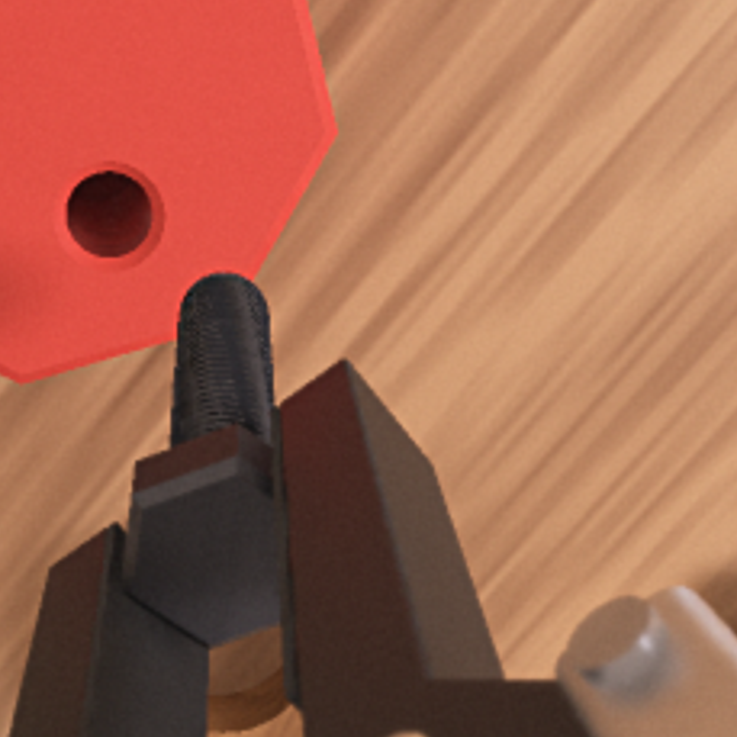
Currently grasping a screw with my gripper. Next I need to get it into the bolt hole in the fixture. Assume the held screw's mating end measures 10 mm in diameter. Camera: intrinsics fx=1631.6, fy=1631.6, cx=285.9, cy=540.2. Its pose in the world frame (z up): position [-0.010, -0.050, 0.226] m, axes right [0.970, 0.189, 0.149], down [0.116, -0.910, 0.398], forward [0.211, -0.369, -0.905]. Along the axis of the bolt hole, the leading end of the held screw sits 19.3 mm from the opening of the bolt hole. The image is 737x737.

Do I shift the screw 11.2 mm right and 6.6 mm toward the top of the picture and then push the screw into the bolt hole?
No. That move goes the wrong way. Swing the screw's rear end 7 degrees right and 5 degrees toward the top of the picture, pivoting on its tip. Move the screw 11.2 mm left and 6.6 mm toward the top of the picture. Then guide it straight in.
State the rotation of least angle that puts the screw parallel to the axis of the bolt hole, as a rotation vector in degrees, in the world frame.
[-6, 6, 0]
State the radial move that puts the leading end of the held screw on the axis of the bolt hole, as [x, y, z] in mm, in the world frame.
[-12.2, 4.3, 0.0]
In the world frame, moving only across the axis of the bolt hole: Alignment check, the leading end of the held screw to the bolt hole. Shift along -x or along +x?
-x
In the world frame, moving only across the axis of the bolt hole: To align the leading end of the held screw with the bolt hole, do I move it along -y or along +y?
+y
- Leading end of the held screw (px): [224, 312]
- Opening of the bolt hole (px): [109, 217]
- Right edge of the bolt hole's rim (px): [153, 216]
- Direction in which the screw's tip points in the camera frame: [-0.03, -0.48, 0.88]
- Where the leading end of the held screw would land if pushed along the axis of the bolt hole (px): [205, 269]
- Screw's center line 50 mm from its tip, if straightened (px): [294, 480]
